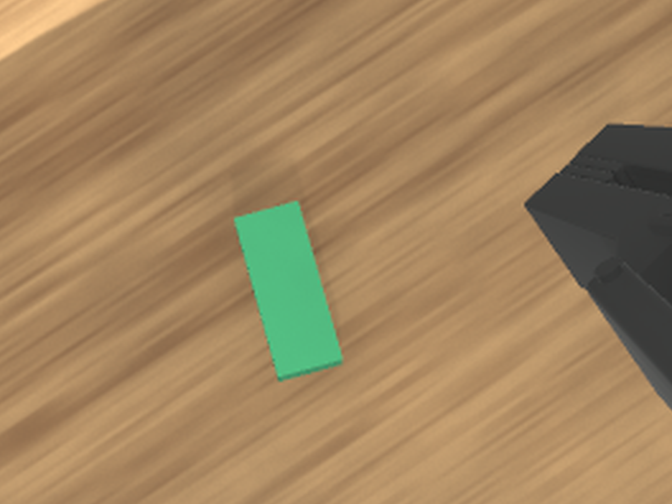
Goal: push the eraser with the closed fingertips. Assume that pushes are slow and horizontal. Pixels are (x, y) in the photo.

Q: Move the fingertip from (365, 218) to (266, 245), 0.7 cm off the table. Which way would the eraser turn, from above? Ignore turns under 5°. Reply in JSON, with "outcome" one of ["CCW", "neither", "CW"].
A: {"outcome": "CCW"}
